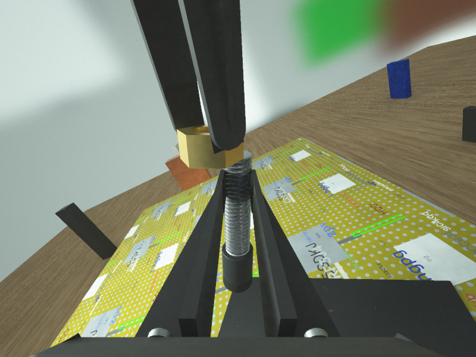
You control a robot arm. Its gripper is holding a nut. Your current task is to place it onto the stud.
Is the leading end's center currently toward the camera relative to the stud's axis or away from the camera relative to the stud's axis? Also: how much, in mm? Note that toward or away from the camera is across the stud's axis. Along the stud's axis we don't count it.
Unclear from this view: somewhere between 24.0 mm toward and 12.0 mm toward. I'd look again from closer, or from another side.
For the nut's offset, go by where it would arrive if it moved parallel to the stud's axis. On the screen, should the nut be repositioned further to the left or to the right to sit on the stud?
It should be repositioned further to the right.
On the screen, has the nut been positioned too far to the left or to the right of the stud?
It has been positioned too far to the left.
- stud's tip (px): (237, 153)
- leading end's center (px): (211, 159)
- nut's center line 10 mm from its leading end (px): (211, 144)
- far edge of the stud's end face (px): (236, 150)
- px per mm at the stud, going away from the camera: 0.4
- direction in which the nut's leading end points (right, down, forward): [0.00, 0.92, 0.40]
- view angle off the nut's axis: 72 deg
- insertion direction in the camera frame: [0.00, 0.92, 0.40]
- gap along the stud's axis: 0.9 mm
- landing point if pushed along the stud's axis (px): (212, 160)
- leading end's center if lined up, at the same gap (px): (237, 152)
